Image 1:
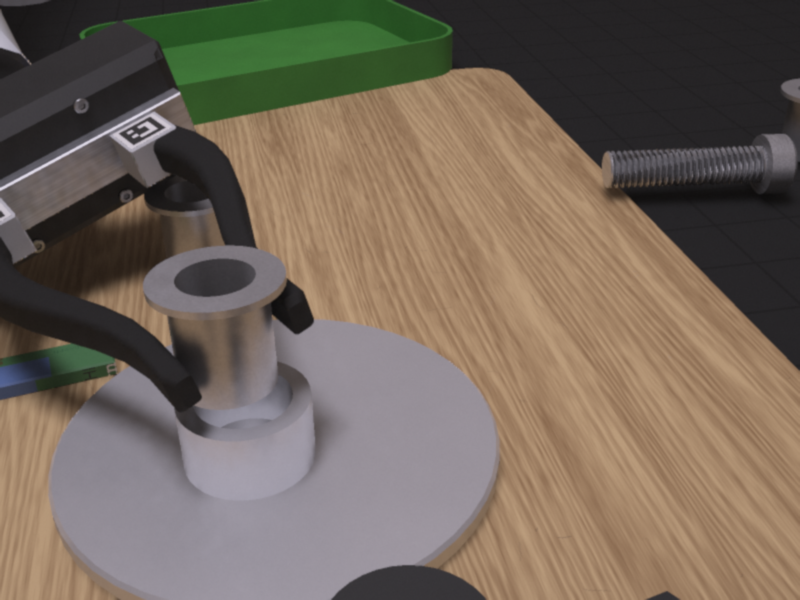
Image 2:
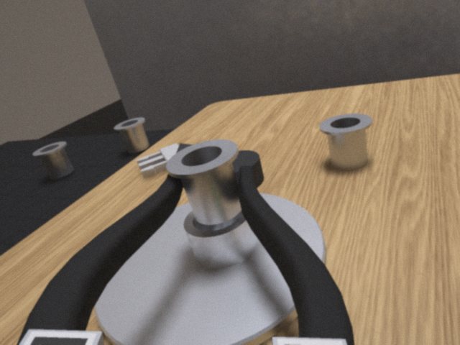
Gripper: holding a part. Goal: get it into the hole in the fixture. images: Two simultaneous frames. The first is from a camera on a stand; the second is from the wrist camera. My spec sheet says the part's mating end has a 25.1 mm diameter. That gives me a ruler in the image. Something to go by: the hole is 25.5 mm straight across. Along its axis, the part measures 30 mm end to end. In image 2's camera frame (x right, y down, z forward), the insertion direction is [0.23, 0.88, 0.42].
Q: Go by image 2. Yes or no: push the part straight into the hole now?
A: No. Shift the part 2 mm left and 3 mm away from the camera. Then slide it straight in.
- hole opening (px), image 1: [243, 397]
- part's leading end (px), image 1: [228, 380]
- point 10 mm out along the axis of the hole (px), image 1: [239, 365]
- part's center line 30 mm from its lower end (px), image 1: [215, 277]
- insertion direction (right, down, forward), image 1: [0.01, 0.85, 0.52]
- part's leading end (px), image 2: [218, 209]
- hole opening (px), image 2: [216, 215]
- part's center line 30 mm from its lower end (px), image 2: [201, 155]
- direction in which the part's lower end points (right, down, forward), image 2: [0.24, 0.86, 0.45]
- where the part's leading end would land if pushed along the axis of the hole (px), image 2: [221, 217]
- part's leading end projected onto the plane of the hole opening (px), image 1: [231, 396]
